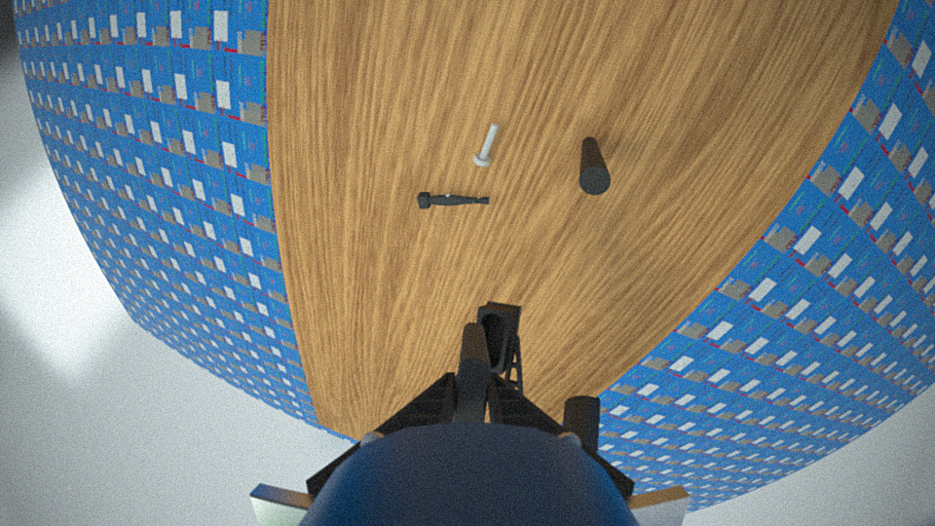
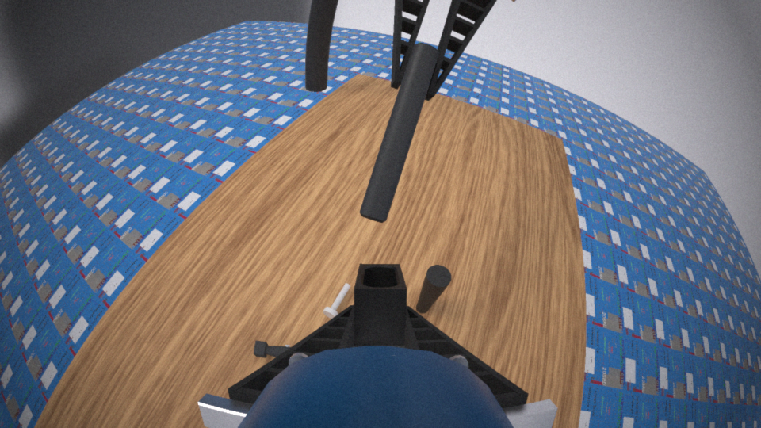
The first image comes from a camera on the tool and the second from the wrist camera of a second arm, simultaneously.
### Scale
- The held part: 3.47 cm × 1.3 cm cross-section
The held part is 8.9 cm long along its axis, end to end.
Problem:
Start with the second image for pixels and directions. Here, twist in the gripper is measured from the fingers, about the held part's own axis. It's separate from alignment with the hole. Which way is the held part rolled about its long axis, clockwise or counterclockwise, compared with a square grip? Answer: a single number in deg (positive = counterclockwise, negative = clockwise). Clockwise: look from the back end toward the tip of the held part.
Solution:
-6
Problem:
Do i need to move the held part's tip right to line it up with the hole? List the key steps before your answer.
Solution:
Tip at (372, 216), hole at (380, 274)
Gap along the axis ≈ 30.2 mm
Pushed straight in, it lands at (371, 274)
Its miss has a component of 8.7 px left
Scale that way ≈ 1.93 px/mm
Offset = 8.7 / 1.93 = 4.5 mm
So: Yes
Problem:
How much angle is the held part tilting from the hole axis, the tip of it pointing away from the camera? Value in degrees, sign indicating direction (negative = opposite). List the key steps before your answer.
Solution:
If it were straight, the held part would be seen about 85° from end-on
It's seen about 85° from end-on
Its back end leans 85 - 85 = 0°
So: 0
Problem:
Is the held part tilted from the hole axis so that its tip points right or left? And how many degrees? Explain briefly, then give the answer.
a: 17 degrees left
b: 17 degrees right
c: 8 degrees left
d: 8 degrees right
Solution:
Tip at (372, 216)
50 mm back along its center line: (402, 122)
If it were straight, that would be at (373, 117)
The difference has a component of 29.1 px right
At about 1.98 px/mm, that's 29.1 / 1.98 = 14.7 mm
Its back end leans asin(14.7 / 50) = 17° that way, so its tip points left
So: a
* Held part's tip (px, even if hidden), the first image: (471, 349)
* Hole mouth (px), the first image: (490, 341)
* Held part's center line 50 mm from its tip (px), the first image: (471, 372)
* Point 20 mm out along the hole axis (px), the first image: (482, 346)
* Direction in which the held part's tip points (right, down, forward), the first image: [0.03, 0.00, 1.00]
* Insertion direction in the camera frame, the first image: [0.32, 0.03, 0.95]
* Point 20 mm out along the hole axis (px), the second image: (380, 236)
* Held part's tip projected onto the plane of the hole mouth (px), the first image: (483, 340)
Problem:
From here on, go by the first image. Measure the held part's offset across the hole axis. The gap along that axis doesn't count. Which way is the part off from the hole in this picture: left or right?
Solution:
left
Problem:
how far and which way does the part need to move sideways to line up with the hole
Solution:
4.5 mm right
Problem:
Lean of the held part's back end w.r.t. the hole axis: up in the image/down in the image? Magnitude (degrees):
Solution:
Down, 2 degrees
